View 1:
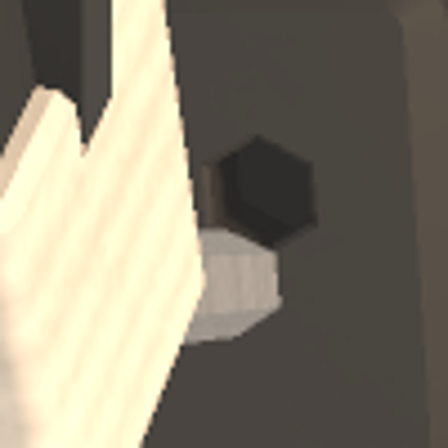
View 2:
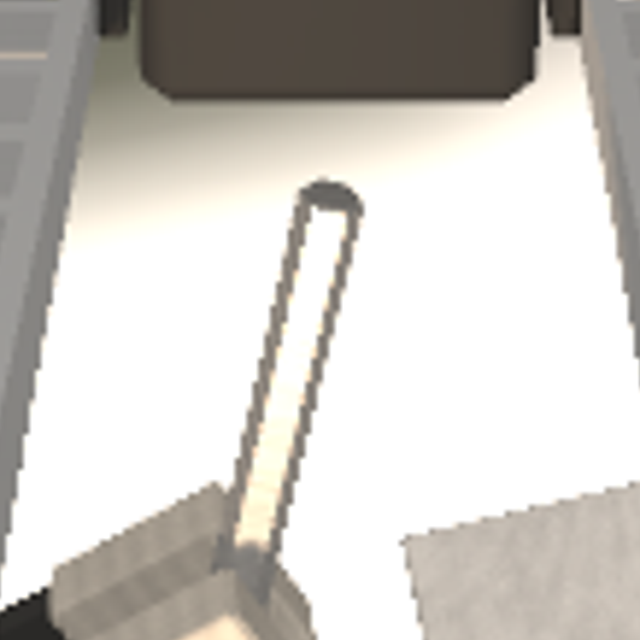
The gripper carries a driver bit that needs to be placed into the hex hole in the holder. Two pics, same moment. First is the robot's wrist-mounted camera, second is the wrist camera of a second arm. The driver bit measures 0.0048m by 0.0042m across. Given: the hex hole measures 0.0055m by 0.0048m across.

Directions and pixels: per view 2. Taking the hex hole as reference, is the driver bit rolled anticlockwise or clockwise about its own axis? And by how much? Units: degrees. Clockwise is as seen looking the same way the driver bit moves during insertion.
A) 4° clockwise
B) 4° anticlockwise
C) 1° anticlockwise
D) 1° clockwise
B

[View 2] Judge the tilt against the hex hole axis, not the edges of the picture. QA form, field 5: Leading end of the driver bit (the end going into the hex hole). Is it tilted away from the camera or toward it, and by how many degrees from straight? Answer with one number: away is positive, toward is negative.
-2°

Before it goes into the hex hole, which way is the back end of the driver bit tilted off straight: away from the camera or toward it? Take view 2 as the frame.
The back end is tilted 2° away from the camera.

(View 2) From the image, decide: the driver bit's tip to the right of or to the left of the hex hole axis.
right

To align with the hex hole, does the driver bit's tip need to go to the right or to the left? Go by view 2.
left

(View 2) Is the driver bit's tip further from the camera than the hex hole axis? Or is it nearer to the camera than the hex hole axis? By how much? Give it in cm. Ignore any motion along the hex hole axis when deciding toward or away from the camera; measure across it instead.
nearer, 0.1 cm

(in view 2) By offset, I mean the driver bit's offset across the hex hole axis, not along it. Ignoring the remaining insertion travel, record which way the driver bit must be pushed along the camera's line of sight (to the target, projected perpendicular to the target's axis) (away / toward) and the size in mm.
Away, 1 mm
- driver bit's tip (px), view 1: [233, 283]
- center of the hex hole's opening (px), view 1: [259, 195]
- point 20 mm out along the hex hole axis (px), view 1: [146, 289]
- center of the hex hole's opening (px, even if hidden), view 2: [303, 55]
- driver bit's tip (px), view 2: [332, 194]
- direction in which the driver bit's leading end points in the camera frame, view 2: [0.20, -0.90, -0.39]
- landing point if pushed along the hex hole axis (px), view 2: [332, 61]
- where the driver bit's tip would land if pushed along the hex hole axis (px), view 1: [285, 236]

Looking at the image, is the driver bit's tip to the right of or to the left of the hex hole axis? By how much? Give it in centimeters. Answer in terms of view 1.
right, 0.1 cm

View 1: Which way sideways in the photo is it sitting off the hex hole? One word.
right
